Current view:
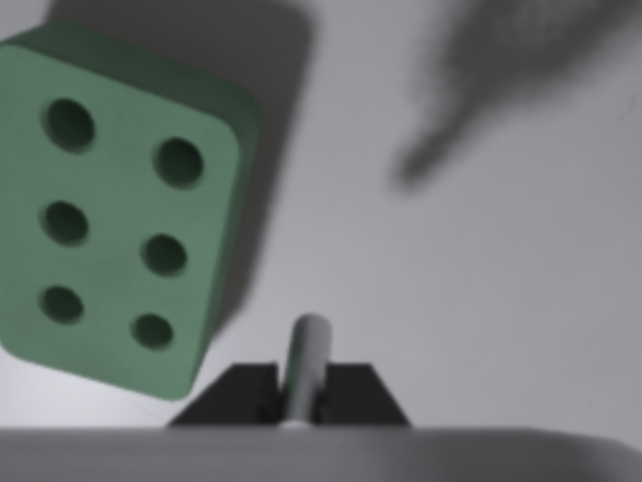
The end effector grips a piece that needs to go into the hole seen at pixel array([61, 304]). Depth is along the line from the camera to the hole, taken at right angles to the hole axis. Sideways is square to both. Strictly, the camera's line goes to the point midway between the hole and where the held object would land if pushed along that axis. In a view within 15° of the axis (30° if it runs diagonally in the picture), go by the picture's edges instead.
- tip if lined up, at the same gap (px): [44, 327]
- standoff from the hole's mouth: 0.90 cm
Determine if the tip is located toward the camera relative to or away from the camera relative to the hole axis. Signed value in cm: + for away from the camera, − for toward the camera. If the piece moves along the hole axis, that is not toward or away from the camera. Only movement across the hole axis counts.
-3.03
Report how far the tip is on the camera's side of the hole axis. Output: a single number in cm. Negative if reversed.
3.03
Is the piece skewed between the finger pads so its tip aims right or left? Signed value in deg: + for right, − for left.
1
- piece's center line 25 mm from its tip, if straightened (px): [296, 408]
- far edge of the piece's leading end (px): [303, 344]
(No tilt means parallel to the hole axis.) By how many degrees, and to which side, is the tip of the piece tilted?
2° to the left
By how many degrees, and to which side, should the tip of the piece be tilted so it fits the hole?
2° to the right
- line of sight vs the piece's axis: 34°
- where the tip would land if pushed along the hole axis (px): [317, 307]
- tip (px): [312, 330]
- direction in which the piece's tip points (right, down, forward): [0.02, -0.64, 0.77]
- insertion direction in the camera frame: [0.05, -0.63, 0.77]
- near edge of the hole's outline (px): [67, 290]
